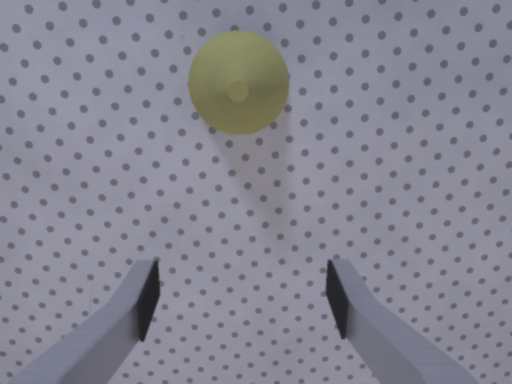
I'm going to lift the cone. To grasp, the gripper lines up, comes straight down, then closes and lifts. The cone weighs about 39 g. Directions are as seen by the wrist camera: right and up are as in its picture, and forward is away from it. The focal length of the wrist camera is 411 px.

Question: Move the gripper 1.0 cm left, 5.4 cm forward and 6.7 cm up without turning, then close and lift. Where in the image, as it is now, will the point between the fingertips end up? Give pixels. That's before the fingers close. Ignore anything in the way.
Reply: (226, 121)

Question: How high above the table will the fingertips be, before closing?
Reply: 2.7 cm

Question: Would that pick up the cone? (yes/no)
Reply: no
